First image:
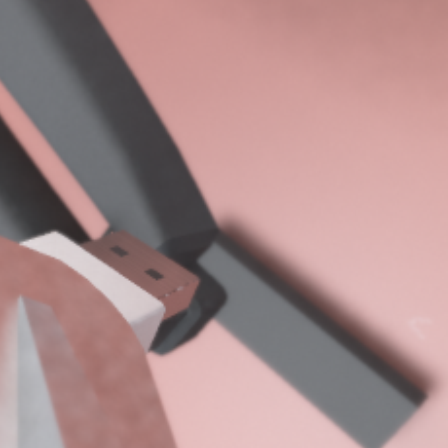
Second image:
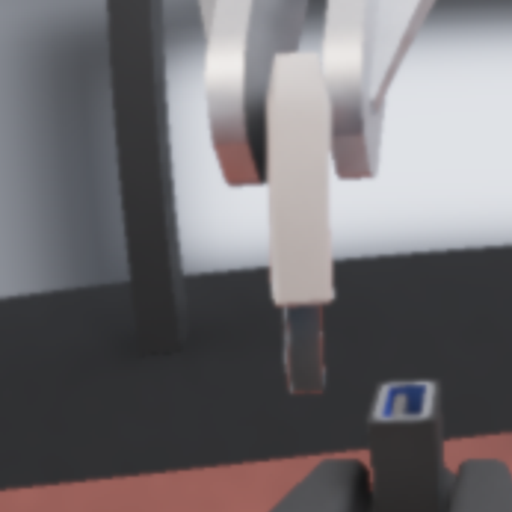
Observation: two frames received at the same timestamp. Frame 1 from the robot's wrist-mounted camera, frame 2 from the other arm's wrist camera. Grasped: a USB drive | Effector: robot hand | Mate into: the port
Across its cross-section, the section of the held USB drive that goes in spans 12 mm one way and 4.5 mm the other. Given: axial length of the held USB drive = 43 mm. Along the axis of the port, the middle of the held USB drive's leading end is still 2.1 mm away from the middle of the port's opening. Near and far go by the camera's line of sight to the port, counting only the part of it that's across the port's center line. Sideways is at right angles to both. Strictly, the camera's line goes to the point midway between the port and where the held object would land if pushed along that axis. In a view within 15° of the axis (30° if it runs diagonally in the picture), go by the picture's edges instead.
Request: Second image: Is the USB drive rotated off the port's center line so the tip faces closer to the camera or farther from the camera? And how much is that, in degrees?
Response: farther, 0.8°

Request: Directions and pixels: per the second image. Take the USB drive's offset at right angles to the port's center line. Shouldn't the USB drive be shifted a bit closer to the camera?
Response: Yes

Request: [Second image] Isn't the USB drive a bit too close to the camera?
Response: No

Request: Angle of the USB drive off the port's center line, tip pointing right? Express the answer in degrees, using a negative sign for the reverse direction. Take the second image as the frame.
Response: -2.4

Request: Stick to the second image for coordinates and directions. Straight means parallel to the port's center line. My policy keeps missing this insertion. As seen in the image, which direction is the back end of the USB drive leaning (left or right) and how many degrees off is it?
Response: Right, 2.4 degrees

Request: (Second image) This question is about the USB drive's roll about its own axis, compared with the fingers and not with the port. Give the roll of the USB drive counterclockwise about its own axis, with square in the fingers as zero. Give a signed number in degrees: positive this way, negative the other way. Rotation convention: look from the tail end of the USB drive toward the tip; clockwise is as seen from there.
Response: 13.6

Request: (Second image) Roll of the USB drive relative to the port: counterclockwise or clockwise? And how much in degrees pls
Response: counterclockwise, 13.7°
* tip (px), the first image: (154, 267)
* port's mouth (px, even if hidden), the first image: (85, 312)
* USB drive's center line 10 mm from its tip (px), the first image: (110, 286)
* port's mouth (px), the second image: (405, 400)
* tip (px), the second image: (304, 379)
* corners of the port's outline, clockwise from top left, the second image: (389, 386), (426, 384), (422, 415), (381, 417)
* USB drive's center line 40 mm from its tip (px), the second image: (296, 74)
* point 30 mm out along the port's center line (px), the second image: (392, 167)
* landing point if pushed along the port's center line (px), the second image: (305, 394)
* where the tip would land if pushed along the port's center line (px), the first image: (163, 264)
